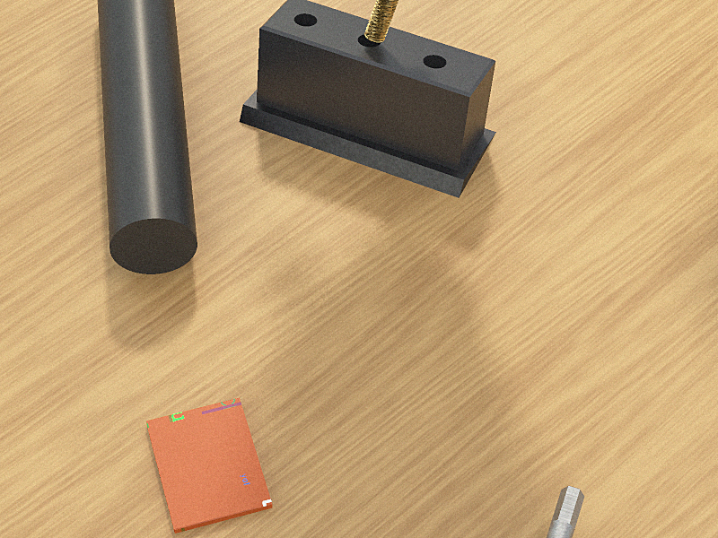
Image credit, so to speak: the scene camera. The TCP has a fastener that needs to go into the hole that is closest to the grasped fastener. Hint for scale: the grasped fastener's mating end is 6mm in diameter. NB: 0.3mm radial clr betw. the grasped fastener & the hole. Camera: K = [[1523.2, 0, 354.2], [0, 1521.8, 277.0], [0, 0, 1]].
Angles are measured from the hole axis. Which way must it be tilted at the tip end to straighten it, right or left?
right

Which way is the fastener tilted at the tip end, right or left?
Left

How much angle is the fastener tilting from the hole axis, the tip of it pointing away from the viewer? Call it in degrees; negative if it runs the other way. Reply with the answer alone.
-8.9

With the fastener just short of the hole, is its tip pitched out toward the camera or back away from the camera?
Out toward the camera

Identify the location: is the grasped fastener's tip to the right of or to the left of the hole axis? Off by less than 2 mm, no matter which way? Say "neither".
neither

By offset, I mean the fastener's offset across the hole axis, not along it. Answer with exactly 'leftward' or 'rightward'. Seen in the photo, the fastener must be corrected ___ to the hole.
leftward

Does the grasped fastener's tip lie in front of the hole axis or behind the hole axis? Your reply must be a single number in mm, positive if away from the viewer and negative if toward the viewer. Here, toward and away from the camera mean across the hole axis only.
-2.1

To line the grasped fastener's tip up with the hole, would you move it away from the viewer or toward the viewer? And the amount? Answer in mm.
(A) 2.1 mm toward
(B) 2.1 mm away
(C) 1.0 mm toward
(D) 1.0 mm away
B

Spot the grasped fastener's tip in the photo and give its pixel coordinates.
(374, 37)

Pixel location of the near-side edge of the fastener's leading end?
(374, 42)

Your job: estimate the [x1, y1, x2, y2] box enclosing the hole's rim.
[357, 34, 381, 47]

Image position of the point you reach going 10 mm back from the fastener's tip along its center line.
(385, 6)

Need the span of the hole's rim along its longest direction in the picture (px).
23 px

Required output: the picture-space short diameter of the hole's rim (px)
13 px

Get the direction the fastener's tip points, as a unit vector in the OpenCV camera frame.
[-0.30, 0.79, 0.54]

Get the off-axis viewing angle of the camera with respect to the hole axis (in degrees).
56.5°

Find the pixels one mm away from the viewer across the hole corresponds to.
2.0

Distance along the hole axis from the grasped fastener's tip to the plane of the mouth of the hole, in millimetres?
2.4 mm

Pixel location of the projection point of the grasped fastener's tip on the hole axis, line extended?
(370, 33)

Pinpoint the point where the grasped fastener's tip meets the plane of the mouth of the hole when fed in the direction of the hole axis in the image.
(373, 45)

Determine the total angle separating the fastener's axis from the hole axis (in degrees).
15.5°
